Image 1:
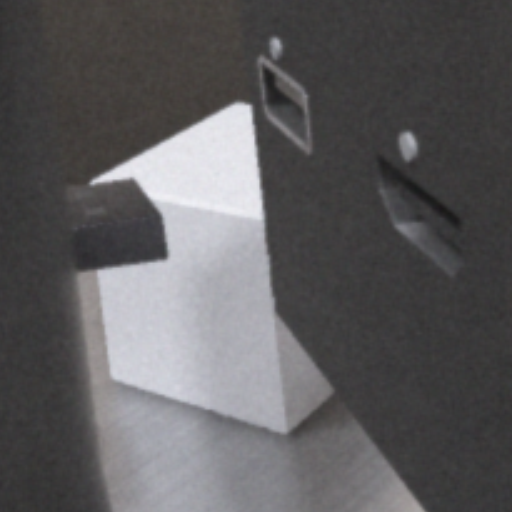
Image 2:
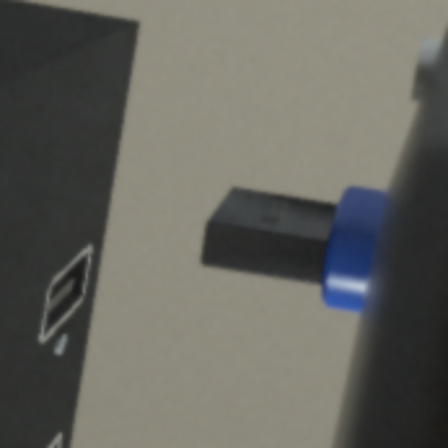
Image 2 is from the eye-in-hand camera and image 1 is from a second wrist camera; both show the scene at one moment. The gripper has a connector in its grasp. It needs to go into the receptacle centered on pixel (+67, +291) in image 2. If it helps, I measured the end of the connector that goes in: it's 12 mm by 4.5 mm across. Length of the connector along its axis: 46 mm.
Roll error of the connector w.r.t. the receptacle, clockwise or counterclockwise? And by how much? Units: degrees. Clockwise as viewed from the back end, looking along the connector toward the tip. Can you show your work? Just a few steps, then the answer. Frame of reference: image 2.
Across its tip, its midline runs from (212,245) to (219,202)
Matched to the receptacle, that would run from (212,246) to (219,202)
So it's rolled about 2° counterclockwise
=> 2° counterclockwise
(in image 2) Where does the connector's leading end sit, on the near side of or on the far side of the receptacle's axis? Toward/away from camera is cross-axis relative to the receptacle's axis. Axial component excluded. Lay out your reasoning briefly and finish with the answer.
Image 2: tip at (215,224), receptacle at (67,291)
Image 1: tip at (151,216), receptacle at (284,102)
Let g be the gap along the axis, d the offset away from image 2's camera, and s the offset downward in image 2
s ≈ -8.9 mm
In image 2 it looks 12.5 mm out along the axis: 0.97 g + 0.24 d + 0.01 s = 12.5
In image 1 it looks 9.1 mm across the axis (down is positive): -0.6 d - 0.8 s = 9.1
Solving: g = 13.8 mm, d = -3.3 mm
=> near side
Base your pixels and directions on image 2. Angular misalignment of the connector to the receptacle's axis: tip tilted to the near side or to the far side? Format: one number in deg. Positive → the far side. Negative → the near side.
0
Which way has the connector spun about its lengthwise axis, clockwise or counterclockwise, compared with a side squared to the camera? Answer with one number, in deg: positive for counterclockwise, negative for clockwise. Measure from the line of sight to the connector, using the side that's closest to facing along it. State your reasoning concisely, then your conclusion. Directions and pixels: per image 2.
Across its tip, its midline runs from (212,245) to (219,202)
Square to the camera, that would run from (211,247) to (220,201)
So it's rolled about 19° counterclockwise
=> 19
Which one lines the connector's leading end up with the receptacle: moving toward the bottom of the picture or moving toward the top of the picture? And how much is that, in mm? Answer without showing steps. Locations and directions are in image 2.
8.9 mm down
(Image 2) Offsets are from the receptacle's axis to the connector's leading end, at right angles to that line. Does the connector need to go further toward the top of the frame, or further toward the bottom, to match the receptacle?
Further toward the bottom
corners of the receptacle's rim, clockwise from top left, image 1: (260,60), (303,95), (309,148), (266,109)
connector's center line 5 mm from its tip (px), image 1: (100,224)
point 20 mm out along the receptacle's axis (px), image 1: (75,130)
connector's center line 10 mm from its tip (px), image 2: (314,240)
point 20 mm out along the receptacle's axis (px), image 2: (261,327)
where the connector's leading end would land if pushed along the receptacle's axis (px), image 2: (81,199)
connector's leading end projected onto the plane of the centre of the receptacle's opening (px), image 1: (295,198)
